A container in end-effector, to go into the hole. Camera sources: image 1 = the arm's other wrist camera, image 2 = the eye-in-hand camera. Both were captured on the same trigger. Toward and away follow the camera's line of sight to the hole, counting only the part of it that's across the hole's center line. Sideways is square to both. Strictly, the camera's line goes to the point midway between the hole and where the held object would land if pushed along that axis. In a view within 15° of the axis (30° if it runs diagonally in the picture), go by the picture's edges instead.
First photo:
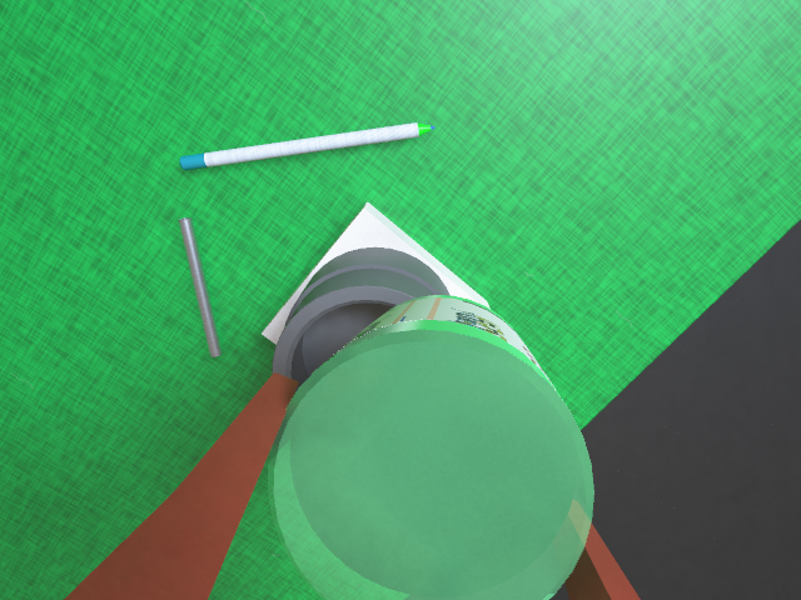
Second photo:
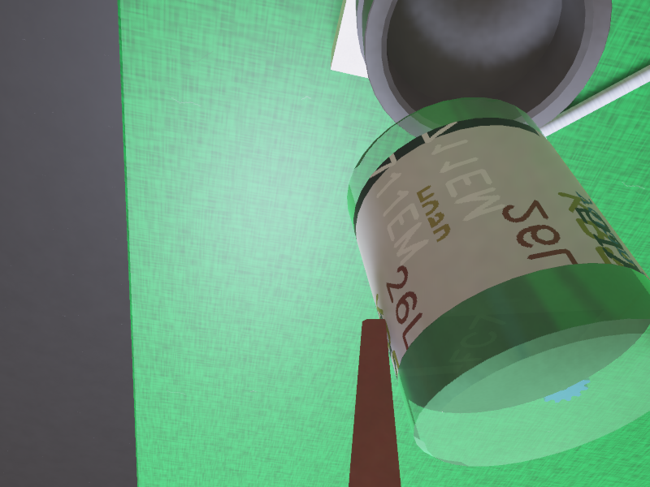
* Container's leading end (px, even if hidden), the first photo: (440,386)
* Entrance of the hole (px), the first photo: (368,378)
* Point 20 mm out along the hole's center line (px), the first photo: (364,401)
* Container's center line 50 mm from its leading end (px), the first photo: (433,438)
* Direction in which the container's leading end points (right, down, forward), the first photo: [0.10, -0.09, 0.99]
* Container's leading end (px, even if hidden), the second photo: (443,181)
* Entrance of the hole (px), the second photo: (485,43)
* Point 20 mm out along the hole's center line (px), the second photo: (497,64)
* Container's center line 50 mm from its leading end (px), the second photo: (502,304)
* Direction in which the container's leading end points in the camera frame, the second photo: [-0.17, -0.72, 0.67]
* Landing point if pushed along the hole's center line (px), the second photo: (427,121)
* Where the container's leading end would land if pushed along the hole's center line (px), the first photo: (434,338)
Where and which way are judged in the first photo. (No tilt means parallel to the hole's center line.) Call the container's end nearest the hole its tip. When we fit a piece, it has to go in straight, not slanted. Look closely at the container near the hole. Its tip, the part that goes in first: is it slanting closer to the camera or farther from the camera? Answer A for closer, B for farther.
B
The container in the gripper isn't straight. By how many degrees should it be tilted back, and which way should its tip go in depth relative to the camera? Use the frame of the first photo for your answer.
12.6°, tip toward the camera
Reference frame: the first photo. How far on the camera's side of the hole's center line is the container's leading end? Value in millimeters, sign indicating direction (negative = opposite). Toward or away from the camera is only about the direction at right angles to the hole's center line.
19.4
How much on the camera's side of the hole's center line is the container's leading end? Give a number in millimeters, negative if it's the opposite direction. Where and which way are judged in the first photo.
19.4
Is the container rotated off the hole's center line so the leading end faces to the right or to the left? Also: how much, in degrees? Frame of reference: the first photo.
Right, 6.2°
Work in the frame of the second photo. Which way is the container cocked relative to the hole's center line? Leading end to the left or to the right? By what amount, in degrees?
Left, 5.8°
